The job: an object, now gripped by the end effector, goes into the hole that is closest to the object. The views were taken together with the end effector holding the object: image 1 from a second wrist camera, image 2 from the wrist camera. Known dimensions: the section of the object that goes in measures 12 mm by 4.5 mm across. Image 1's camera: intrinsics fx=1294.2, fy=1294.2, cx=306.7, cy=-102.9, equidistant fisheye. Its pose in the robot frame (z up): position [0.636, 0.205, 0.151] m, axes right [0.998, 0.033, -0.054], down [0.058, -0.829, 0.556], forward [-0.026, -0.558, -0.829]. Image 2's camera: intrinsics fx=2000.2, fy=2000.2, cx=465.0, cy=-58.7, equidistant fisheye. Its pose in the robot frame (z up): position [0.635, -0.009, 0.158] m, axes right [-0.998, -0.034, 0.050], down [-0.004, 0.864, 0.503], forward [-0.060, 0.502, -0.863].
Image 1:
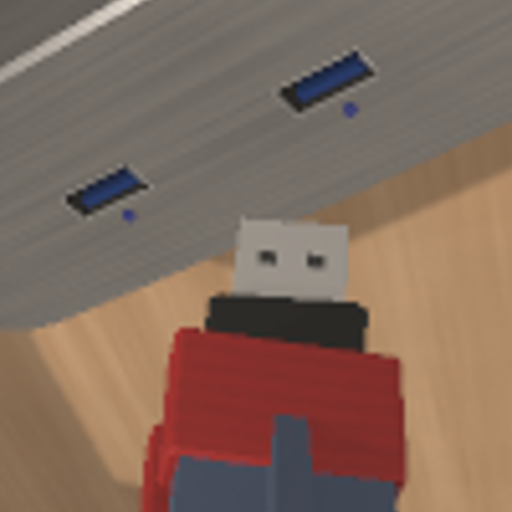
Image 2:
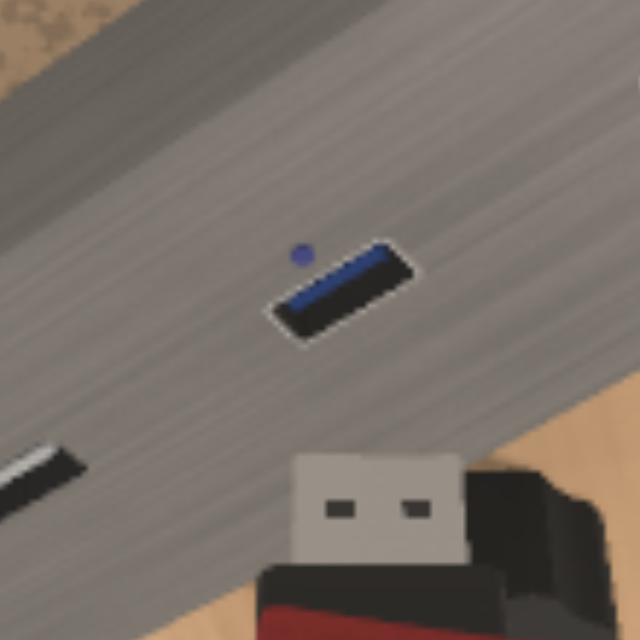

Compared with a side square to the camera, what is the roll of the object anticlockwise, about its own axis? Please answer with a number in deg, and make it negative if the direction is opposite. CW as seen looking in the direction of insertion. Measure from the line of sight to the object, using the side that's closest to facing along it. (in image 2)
-2
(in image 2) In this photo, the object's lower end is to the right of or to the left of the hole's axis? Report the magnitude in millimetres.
Right, 2.5 mm
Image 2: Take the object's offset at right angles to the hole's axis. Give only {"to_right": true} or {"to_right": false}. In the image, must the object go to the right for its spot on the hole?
{"to_right": false}
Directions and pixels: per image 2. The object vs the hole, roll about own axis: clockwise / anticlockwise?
Clockwise
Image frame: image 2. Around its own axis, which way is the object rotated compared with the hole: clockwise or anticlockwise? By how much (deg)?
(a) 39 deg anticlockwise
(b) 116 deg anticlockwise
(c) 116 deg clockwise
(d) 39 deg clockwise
d
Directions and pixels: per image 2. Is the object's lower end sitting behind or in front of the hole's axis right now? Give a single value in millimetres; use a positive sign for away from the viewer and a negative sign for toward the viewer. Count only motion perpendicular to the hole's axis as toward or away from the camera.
-2.1
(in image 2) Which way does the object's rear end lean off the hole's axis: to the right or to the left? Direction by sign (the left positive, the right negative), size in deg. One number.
0
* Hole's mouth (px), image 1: [326, 83]
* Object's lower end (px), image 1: [294, 233]
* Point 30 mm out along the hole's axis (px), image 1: [313, 270]
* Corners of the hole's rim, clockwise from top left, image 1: [274, 91], [355, 50], [378, 74], [297, 114]
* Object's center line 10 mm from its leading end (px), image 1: [288, 303]
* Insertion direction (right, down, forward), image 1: [0.05, -0.56, 0.83]
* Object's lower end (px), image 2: [377, 474]
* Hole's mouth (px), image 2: [342, 292]
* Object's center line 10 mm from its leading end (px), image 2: [379, 576]
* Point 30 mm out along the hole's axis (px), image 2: [343, 563]
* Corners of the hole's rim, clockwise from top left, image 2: [266, 309], [384, 238], [419, 274], [303, 343]
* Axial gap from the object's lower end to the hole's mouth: 23.1 mm
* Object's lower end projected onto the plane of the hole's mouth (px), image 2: [372, 272]
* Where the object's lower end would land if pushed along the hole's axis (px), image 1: [305, 94]
